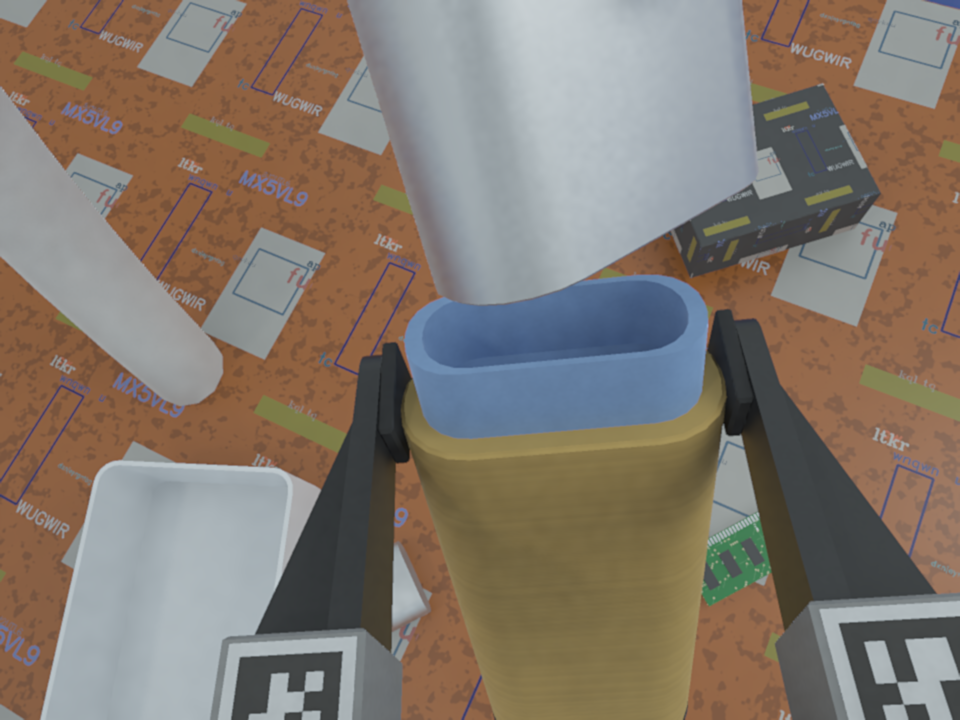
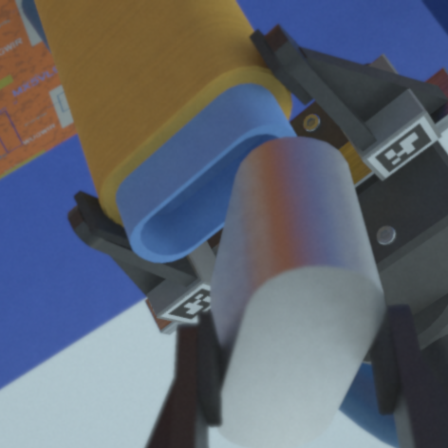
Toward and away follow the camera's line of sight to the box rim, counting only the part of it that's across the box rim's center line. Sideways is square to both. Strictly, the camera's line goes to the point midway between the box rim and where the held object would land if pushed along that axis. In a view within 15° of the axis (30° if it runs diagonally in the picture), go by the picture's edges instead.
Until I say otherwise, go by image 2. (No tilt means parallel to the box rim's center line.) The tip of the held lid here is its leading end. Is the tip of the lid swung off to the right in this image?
Yes.
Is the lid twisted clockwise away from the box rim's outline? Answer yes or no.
No
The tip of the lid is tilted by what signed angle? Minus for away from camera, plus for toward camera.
-13.9°
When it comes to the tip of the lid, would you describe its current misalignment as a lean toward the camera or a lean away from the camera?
Away
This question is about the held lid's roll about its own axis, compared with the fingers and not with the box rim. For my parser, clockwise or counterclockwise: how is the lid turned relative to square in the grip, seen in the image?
clockwise
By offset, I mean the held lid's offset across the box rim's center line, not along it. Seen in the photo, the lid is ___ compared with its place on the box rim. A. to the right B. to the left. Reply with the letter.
A
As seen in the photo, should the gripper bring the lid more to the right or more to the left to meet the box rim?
It should bring it more to the left.
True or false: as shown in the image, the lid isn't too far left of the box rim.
True
